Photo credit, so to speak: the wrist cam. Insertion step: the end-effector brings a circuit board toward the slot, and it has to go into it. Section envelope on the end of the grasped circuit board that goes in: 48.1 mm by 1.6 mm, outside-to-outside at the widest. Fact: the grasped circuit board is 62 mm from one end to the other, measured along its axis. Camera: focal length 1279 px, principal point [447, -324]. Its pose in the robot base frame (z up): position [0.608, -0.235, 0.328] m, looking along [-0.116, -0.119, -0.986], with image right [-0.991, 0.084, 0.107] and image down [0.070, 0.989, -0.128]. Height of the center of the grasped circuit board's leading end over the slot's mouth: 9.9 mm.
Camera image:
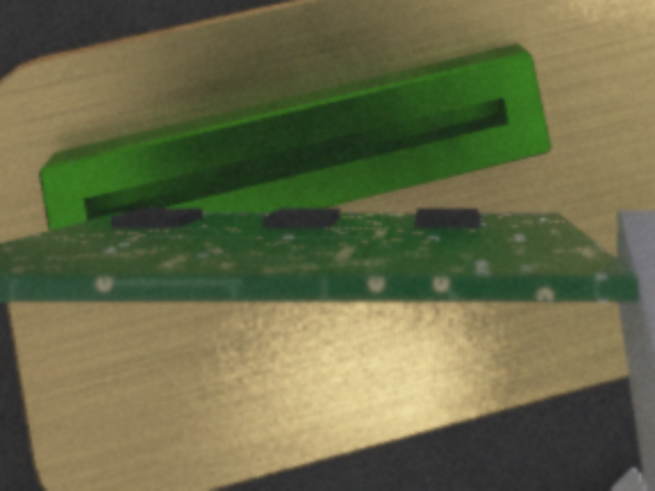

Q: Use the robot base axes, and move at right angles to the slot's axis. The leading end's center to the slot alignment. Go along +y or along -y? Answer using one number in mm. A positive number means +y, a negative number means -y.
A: -4
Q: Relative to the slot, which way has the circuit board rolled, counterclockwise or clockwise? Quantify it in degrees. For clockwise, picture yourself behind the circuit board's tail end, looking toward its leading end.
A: 12° clockwise
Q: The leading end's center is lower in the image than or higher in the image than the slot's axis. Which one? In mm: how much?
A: 4 mm lower
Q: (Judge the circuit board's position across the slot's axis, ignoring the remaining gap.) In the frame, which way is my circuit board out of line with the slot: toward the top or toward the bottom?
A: bottom
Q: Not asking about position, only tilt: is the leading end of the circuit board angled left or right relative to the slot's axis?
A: right
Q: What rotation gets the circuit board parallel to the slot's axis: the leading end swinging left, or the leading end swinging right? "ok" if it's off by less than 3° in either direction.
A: left
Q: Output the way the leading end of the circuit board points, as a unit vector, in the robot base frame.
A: [-0.09, 0.22, -0.97]
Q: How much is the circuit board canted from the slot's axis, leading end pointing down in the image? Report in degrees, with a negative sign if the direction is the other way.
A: 12
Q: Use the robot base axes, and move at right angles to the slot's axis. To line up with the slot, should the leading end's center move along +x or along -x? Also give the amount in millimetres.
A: 4 mm +x
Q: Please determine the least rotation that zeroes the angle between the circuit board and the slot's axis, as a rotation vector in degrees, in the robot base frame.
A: [-13, -5, 0]
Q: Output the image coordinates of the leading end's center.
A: [337, 220]
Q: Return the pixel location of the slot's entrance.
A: [300, 160]
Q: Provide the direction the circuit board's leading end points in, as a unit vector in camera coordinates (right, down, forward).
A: [0.00, 0.33, 0.94]
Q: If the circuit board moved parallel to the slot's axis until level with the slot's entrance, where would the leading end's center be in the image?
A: [335, 195]
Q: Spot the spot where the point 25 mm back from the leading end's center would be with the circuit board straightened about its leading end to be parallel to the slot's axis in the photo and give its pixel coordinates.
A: [343, 302]
